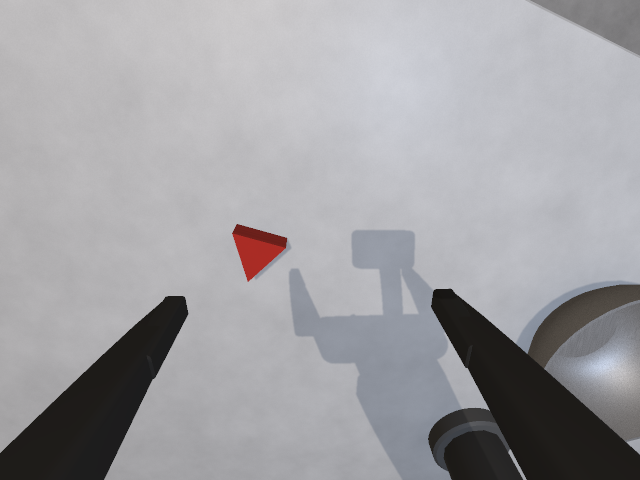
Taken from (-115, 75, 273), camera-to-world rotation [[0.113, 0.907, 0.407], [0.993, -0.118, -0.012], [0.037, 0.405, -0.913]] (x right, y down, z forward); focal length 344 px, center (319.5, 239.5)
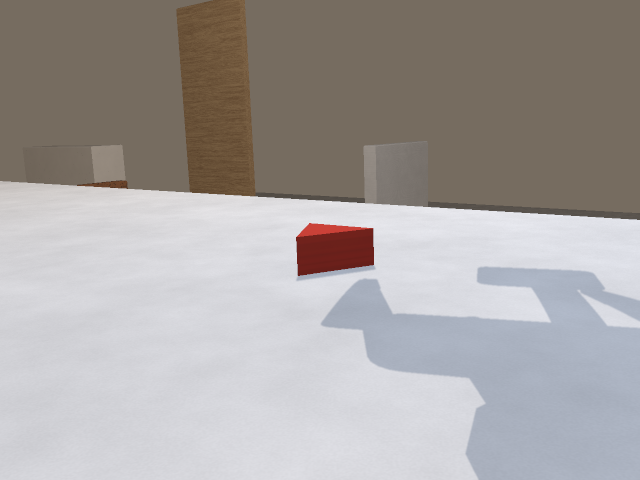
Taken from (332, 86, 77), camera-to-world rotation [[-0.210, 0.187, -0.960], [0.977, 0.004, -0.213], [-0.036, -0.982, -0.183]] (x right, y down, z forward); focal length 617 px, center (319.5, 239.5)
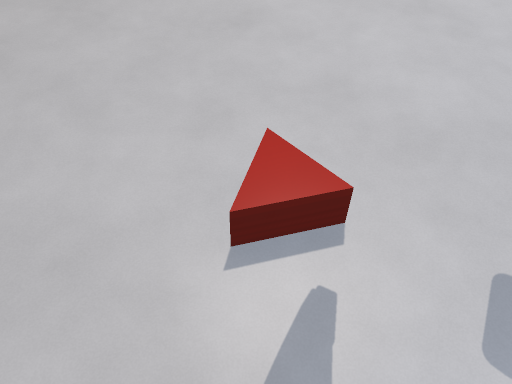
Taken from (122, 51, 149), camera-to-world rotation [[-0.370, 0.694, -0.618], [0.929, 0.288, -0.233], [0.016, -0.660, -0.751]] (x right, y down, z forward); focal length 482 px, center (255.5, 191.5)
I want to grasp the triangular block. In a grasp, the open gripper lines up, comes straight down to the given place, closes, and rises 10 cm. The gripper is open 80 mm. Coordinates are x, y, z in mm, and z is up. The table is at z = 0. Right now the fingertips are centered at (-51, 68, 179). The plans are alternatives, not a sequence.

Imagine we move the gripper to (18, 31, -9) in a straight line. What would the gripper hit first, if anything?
The table

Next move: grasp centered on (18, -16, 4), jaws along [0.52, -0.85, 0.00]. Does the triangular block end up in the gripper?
No
